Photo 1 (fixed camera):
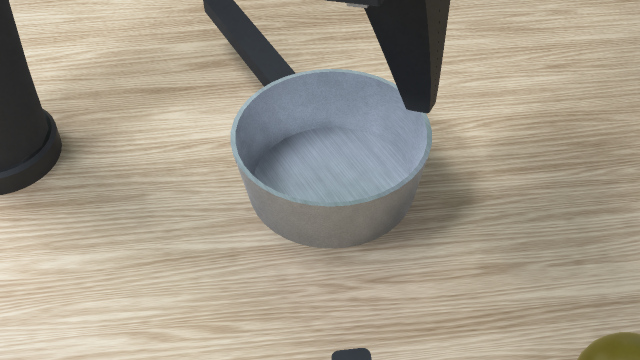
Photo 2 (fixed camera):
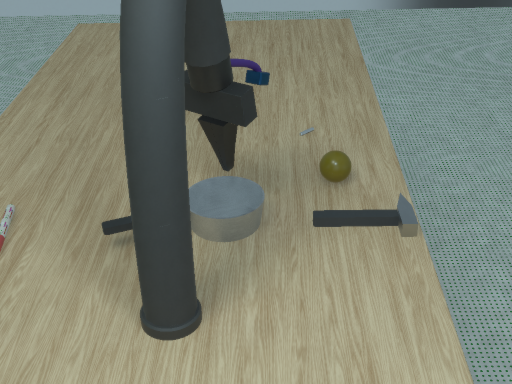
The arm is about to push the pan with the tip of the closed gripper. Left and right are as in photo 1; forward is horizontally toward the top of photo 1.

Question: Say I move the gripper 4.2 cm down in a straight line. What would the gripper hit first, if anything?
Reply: The pan
